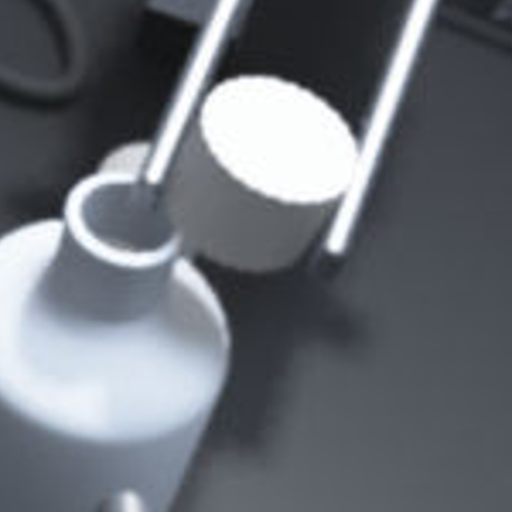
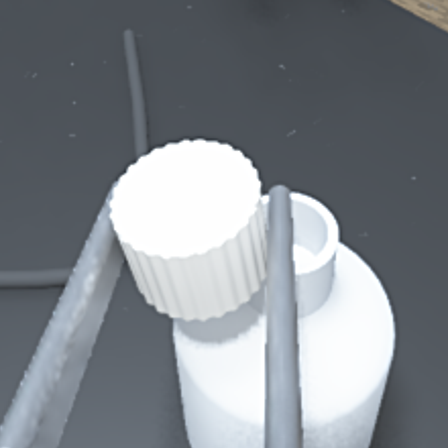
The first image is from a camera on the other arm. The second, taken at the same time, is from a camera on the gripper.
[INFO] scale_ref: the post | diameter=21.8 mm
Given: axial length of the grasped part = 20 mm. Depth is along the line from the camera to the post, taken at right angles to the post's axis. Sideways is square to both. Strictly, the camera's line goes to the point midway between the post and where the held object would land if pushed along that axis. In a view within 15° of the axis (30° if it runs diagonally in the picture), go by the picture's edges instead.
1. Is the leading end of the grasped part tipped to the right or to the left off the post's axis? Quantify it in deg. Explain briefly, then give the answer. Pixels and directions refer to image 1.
Leading end at (236, 210)
10 mm back along its center line: (258, 174)
If it were straight, that would be at (251, 172)
The difference has a component of 7.1 px to the right
At about 5.83 px/mm, that's 7.1 / 5.83 = 1.2 mm
Its rear end leans asin(1.2 / 10) = 7° that way, so its leading end points to the left
=> 7° left
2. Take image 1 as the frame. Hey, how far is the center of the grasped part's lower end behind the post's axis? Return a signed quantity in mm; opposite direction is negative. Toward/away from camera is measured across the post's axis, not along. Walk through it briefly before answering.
Image 1: leading end at (236, 210), post at (127, 217)
Image 2: leading end at (202, 258), post at (287, 229)
Let g be the gap along the axis, d the offset away from image 1's camera, and s the offset to the right in image 1
s ≈ 17.8 mm
In image 1 it looks 6.9 mm out along the axis: 0.69 g + 0.72 d - 0.03 s = 6.9
In image 2 it looks -6.9 mm out along the axis: 0.63 g - 0.77 d - 0.08 s = -6.9
Solving: g = 1.8 mm, d = 8.6 mm
=> 8.6
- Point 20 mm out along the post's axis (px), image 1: (152, 138)
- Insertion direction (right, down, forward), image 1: [-0.10, 0.65, 0.75]
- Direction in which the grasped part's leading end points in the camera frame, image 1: [-0.22, 0.61, 0.76]
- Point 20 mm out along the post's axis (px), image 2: (290, 163)
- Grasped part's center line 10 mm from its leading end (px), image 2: (193, 226)
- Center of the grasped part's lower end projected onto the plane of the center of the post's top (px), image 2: (202, 263)
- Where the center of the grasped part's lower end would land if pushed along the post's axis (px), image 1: (234, 216)
